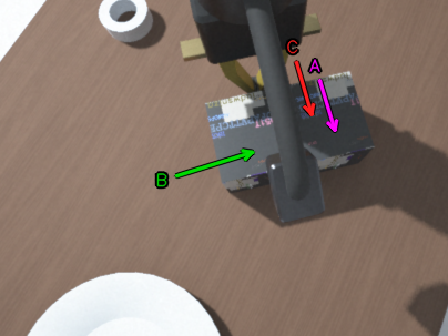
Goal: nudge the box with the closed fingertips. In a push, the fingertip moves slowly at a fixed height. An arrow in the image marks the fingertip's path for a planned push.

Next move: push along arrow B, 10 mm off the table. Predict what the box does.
It slides along with almost no turn.

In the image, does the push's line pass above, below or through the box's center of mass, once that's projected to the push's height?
Through it
